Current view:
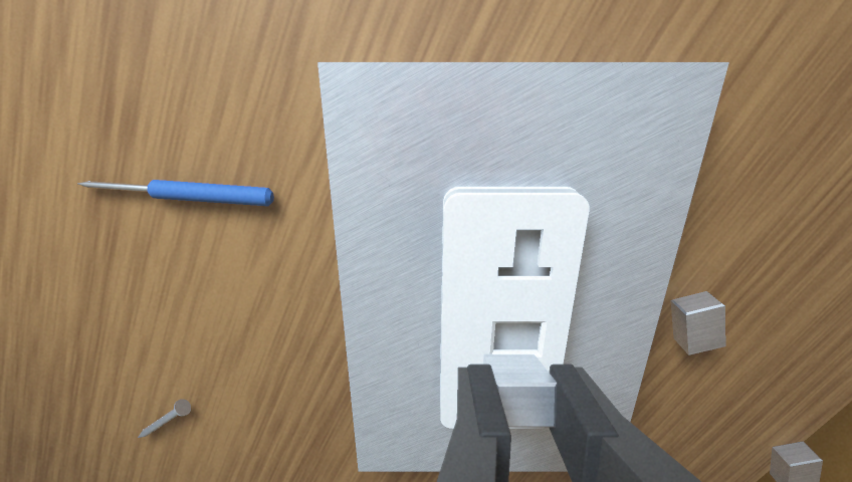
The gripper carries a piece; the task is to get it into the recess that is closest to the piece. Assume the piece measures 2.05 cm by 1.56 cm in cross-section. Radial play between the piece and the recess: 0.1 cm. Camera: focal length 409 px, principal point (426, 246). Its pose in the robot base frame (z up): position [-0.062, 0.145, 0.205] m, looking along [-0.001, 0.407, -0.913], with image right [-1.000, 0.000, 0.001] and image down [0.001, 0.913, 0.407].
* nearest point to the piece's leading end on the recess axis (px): (534, 390)
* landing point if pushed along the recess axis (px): (495, 323)
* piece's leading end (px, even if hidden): (508, 371)
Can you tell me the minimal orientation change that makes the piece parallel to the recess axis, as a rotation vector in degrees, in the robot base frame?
[-20, 0, 0]
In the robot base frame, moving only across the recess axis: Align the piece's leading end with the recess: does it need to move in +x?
no
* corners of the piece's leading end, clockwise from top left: (485, 355), (531, 355), (530, 387), (485, 388)
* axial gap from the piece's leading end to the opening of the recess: 34.2 mm
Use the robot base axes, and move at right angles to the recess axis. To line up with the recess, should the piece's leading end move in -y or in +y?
+y
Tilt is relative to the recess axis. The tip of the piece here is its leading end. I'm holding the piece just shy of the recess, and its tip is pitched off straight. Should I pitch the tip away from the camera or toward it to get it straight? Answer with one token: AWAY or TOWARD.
TOWARD
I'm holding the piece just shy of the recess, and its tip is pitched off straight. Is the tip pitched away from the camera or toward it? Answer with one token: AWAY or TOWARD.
AWAY
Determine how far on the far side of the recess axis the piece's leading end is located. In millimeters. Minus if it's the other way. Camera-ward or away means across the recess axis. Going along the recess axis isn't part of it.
-12.9
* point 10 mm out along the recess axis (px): (522, 352)
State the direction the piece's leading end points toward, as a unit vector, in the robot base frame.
[0.00, 0.34, -0.94]
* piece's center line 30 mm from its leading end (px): (526, 406)
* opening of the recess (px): (517, 339)
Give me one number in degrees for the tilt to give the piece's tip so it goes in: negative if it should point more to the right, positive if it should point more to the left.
-6°
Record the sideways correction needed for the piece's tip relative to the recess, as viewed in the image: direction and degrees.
Right, 6°
